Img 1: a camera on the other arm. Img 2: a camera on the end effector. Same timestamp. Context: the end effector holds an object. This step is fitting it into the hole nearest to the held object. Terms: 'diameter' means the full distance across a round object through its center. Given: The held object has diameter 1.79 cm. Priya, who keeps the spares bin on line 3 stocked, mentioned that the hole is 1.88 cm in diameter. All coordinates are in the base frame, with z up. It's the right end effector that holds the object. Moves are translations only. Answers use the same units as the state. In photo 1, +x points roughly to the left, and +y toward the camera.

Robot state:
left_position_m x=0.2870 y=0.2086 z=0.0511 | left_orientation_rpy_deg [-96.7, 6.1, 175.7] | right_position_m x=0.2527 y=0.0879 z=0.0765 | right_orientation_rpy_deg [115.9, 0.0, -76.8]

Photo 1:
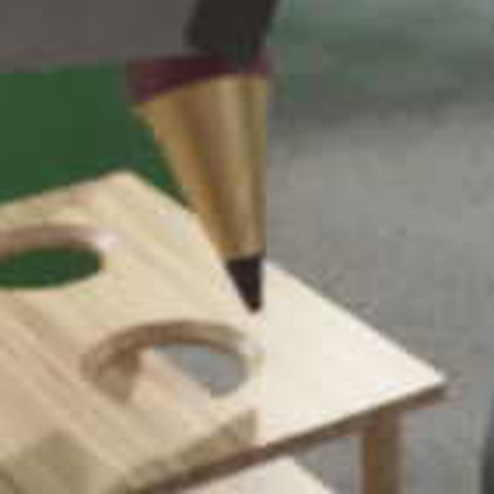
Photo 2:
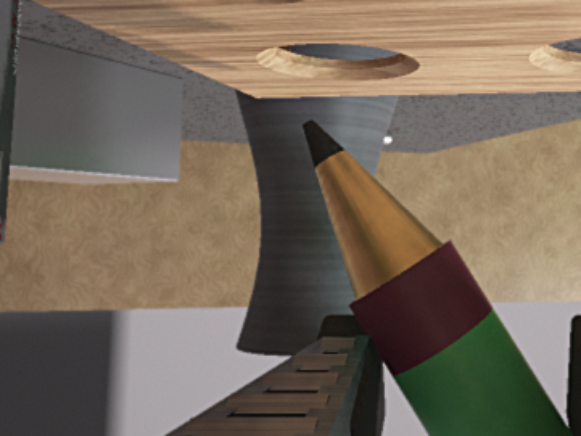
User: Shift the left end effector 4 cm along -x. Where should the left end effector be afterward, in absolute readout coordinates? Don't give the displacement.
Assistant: x=0.2470 y=0.2086 z=0.0511

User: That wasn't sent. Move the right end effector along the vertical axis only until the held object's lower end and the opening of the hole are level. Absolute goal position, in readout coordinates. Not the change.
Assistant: x=0.2527 y=0.0879 z=0.0693
